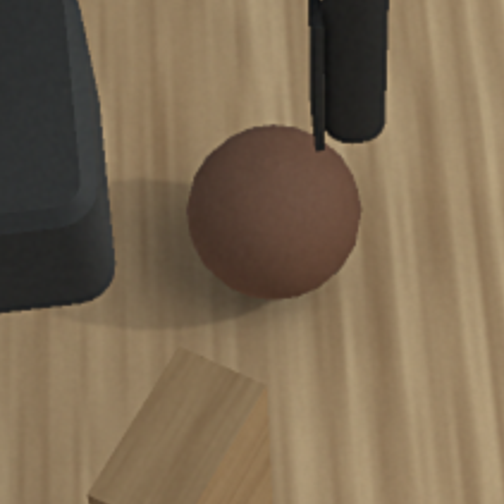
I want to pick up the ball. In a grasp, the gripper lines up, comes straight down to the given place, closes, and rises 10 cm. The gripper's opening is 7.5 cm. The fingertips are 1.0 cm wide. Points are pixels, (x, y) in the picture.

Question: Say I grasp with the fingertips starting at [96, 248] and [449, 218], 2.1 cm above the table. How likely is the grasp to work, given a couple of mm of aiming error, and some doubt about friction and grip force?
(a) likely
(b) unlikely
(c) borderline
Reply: a
